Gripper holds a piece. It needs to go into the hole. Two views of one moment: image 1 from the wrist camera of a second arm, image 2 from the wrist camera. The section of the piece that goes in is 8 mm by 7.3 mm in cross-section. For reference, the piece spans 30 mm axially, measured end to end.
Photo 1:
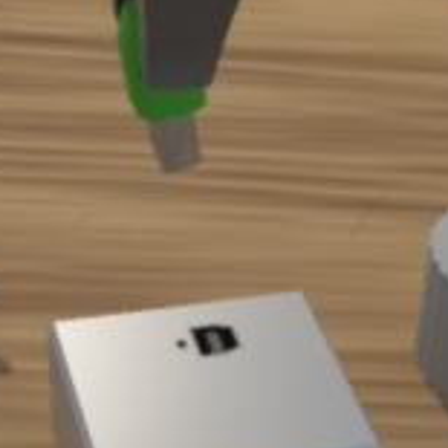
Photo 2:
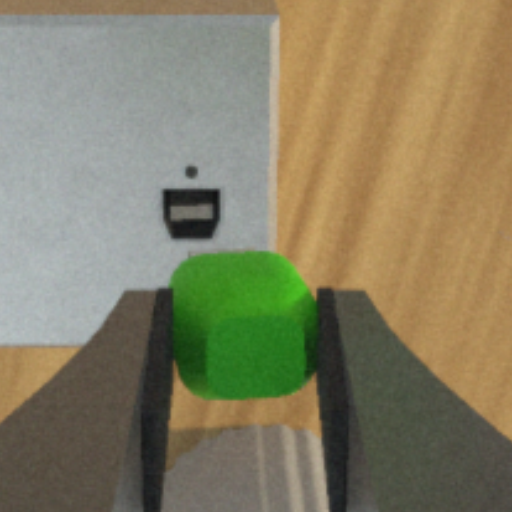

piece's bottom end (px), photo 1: [178, 160]
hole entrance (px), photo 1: [215, 339]
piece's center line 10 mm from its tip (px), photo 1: [169, 111]
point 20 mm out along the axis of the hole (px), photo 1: [219, 256]
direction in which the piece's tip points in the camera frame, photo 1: [0.08, 0.78, 0.62]
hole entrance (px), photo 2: [191, 214]
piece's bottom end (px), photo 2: [221, 278]
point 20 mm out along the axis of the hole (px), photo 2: [190, 268]
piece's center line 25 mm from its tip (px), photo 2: [249, 342]
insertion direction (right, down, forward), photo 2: [-0.03, -0.24, 0.97]
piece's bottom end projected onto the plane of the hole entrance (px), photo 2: [217, 169]
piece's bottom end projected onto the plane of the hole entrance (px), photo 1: [175, 332]
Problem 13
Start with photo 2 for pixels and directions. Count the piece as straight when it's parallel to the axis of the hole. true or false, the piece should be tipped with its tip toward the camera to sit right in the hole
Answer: true
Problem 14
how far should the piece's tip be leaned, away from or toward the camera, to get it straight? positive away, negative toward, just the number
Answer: -9°
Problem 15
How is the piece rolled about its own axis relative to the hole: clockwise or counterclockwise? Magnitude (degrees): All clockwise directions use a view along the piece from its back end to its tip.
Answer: counterclockwise, 1 degree
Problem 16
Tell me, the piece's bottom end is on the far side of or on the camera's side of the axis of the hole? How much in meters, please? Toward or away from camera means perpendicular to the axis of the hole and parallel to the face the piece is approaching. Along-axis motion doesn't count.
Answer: camera's side, 0.0071 m
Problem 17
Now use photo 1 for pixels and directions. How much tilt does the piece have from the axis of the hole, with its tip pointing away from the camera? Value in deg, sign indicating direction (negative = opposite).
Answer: -3
